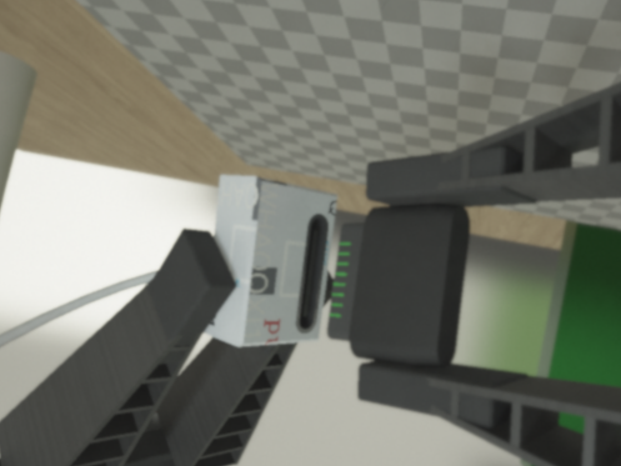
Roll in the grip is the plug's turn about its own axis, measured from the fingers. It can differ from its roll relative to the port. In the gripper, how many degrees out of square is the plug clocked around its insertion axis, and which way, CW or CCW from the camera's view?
8.6° CW
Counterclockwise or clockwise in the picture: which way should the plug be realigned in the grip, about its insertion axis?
counterclockwise
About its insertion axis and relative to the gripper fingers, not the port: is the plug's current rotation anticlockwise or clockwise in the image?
clockwise
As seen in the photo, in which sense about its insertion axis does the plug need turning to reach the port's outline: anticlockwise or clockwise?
anticlockwise
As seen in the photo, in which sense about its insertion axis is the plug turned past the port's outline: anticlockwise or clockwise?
clockwise
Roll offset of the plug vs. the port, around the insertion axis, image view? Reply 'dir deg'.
cw 8.6
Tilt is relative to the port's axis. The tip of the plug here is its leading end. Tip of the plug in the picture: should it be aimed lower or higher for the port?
higher
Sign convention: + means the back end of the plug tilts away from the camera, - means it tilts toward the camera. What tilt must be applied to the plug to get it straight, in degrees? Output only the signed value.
-3.2
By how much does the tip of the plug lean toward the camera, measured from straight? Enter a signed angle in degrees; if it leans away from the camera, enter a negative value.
3.2°
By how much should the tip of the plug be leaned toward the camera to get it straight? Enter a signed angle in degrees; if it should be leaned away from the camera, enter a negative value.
-3.2°
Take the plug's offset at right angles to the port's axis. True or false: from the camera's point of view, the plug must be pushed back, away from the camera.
True
